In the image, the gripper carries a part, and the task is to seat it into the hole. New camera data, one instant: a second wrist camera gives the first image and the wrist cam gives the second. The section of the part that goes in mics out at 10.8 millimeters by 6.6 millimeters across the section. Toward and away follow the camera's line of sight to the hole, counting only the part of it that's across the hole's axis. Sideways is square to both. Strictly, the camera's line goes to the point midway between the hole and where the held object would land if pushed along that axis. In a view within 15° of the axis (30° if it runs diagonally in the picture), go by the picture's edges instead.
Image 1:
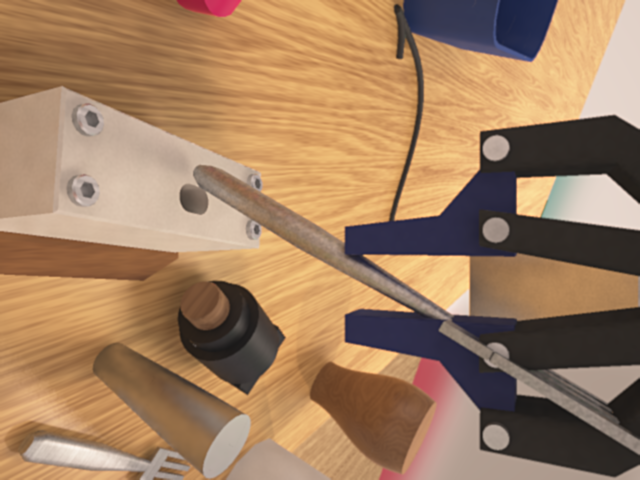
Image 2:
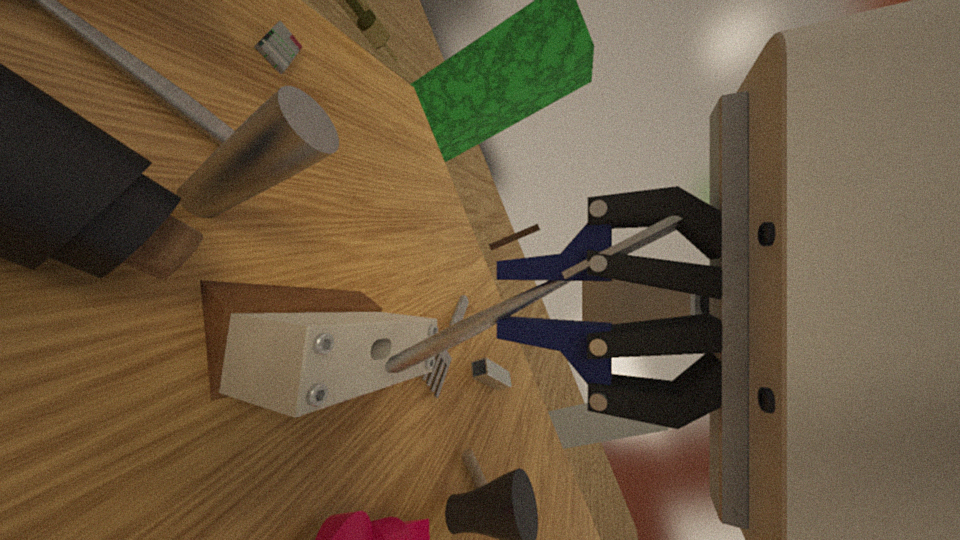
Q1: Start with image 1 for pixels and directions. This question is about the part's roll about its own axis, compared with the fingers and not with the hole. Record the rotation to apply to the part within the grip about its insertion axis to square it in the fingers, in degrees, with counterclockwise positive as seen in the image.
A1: +5°
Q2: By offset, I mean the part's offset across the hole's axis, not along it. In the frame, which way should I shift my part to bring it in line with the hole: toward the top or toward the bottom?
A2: bottom
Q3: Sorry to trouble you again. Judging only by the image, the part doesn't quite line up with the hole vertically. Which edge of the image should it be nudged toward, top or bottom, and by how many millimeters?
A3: Bottom, 7 mm
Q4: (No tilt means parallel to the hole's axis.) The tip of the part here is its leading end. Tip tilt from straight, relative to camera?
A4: 8° away from the camera.
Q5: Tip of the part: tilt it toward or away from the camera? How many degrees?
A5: Toward, 8°
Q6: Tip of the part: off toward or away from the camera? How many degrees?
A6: Away, 8°
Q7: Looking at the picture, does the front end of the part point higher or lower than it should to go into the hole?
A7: higher
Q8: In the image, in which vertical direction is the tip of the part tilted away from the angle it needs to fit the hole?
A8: Up
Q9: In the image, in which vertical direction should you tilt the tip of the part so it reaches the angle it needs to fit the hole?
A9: Down
